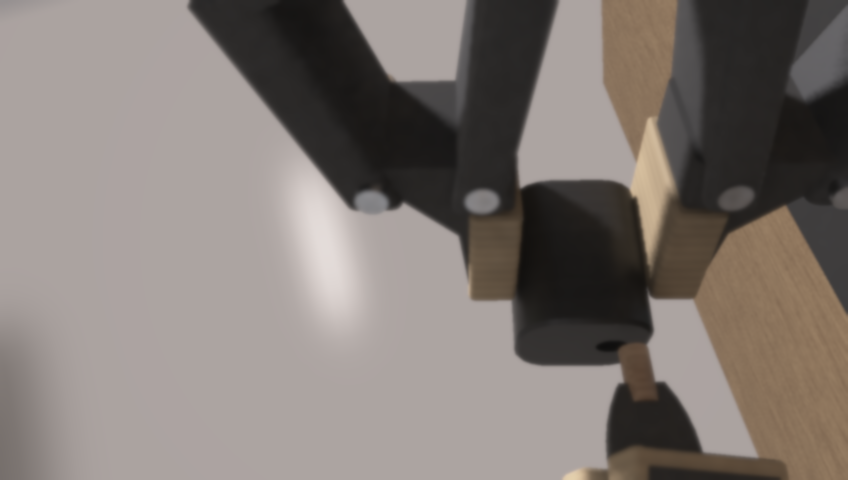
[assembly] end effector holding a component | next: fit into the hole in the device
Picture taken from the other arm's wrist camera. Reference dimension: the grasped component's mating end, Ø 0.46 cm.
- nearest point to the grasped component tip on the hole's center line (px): (613, 361)
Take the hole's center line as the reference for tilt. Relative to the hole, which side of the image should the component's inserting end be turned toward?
Right
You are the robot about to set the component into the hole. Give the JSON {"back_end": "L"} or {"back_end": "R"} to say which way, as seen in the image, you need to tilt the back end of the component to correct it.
{"back_end": "L"}
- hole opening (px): (611, 346)
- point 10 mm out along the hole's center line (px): (619, 406)
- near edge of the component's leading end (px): (632, 343)
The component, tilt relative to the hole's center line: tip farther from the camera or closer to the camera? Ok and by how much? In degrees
1.3° farther
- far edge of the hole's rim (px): (612, 351)
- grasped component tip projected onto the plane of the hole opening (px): (630, 333)
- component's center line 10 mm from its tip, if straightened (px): (642, 412)
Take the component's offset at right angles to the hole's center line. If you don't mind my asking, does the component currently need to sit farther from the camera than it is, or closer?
farther
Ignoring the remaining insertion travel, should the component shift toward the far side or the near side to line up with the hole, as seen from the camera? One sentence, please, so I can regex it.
It should shift toward the far side.
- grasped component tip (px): (632, 348)
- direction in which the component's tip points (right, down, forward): [-0.03, -0.85, 0.53]
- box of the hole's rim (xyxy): [595, 340, 627, 352]
